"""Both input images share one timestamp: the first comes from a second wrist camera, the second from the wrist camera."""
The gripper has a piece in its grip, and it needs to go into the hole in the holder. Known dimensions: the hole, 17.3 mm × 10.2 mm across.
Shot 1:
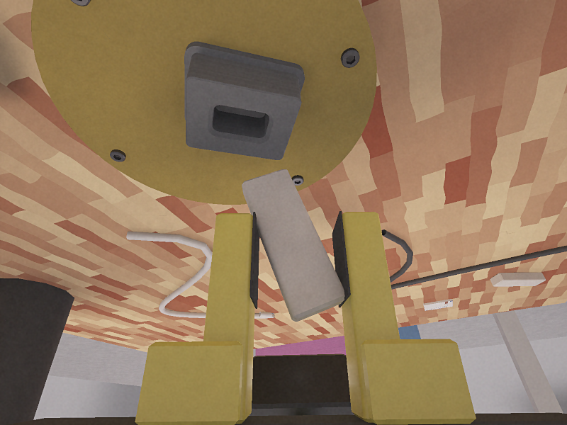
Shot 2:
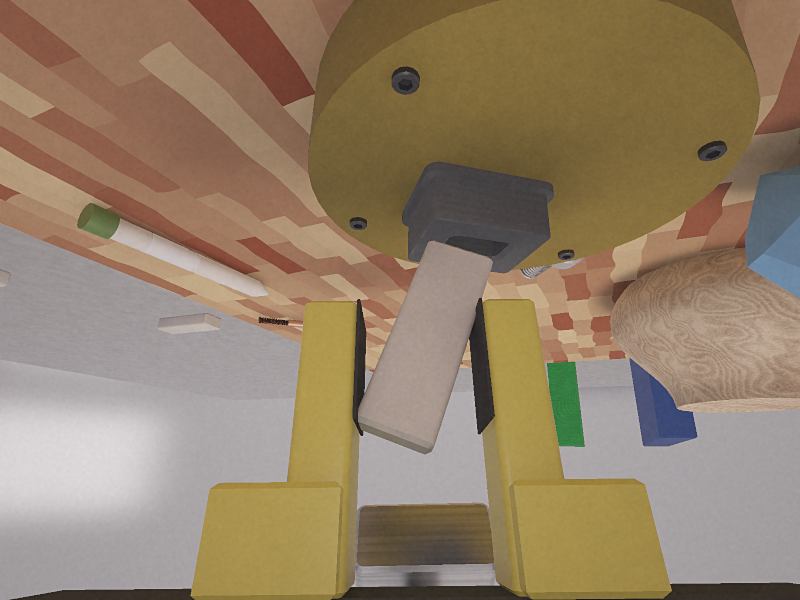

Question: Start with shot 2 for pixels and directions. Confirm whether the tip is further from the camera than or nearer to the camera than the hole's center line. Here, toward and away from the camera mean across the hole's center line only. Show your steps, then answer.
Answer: Shot 2: tip at [459, 257], hole at [475, 249]
Shot 1: tip at [264, 180], hole at [240, 125]
Let g be the gap along the axis, d the offset away from shot 2's camera, and s the offset to the right in shot 2
s ≈ -4.1 mm
In shot 2 it looks 1.6 mm out along the axis: 0.89 g + 0.45 d + 0.01 s = 1.6
In shot 1 it looks 17.3 mm out along the axis: 0.63 g - 0.74 d + 0.24 s = 17.3
Solving: g = 10.0 mm, d = -16.2 mm
Final answer: Nearer
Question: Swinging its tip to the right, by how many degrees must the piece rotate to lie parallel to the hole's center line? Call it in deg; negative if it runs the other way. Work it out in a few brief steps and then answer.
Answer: Tip at [459, 257]
30 mm back along its center line: [418, 367]
If it were straight, that would be at [462, 381]
The difference has a component of 41.7 px to the left
At about 4.69 px/mm, that's 41.7 / 4.69 = 8.9 mm
Its back end leans asin(8.9 / 30) = 17° that way, so its tip points to the right
Final answer: -17
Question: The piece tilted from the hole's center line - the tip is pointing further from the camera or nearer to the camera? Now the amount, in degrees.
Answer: Further, 12°
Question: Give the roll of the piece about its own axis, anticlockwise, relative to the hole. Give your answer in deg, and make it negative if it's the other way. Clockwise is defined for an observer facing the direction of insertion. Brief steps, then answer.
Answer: Across its tip, its midline runs from [431, 248] to [487, 266]
Matched to the hole, that would run from [433, 244] to [485, 269]
So it's rolled about 15° anticlockwise
Final answer: +15
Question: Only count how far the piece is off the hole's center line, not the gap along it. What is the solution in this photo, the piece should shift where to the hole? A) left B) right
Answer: B
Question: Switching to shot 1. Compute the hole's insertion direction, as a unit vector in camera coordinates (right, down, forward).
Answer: [-0.04, -0.81, 0.58]
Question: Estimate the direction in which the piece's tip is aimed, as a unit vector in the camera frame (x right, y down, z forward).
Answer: [-0.37, -0.84, 0.41]
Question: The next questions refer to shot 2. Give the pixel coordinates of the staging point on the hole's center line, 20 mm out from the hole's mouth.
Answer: [477, 317]
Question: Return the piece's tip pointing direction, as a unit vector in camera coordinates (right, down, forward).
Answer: [0.35, -0.82, 0.46]
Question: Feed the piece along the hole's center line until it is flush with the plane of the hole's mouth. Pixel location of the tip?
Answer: [458, 221]
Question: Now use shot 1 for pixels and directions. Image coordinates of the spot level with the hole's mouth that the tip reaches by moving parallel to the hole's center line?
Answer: [264, 159]
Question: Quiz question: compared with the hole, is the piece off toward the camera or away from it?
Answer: Away from it
